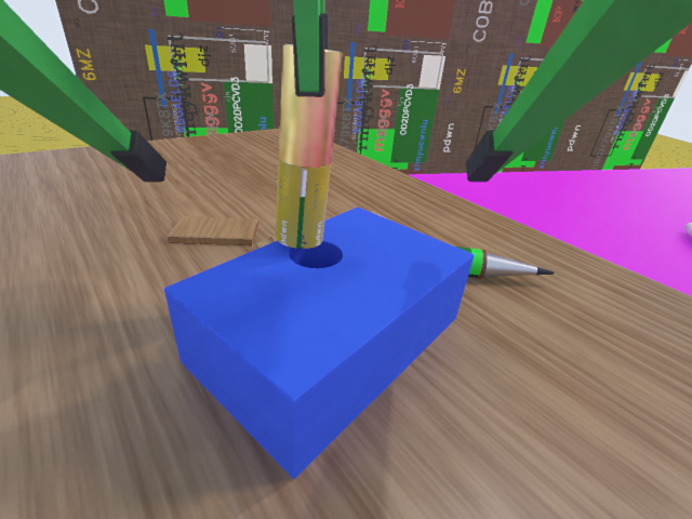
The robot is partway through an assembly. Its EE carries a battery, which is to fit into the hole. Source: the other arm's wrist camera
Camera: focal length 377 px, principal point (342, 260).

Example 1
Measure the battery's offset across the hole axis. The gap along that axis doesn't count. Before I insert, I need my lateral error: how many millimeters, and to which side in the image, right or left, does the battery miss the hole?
7 mm, left

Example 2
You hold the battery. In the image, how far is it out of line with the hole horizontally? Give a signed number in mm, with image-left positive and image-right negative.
+7 mm

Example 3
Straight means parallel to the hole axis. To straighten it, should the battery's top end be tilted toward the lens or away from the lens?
Toward the lens, 3 degrees.

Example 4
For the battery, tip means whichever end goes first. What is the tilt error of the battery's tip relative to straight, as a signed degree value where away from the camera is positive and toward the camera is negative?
-3°

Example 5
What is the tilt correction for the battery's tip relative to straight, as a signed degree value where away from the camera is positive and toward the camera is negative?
+3°

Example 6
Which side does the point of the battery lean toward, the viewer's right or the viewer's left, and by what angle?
The viewer's left, 3°

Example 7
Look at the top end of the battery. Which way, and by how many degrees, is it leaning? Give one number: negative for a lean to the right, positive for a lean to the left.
-3°

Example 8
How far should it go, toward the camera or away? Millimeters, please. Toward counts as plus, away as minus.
+7 mm
